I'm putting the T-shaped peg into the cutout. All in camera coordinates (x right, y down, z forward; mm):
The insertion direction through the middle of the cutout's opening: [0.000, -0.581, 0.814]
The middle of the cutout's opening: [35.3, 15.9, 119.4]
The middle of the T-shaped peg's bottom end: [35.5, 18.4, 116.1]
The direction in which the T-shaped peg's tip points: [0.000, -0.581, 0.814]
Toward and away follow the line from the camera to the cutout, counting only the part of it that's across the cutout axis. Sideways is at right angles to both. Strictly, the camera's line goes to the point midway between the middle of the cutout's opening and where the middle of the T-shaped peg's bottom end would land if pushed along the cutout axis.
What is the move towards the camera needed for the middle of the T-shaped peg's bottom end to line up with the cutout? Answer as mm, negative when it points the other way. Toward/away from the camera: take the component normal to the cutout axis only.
0.1
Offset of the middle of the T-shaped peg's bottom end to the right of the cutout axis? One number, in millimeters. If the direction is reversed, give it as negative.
0.2
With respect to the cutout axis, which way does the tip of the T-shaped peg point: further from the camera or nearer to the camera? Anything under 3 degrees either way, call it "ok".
ok
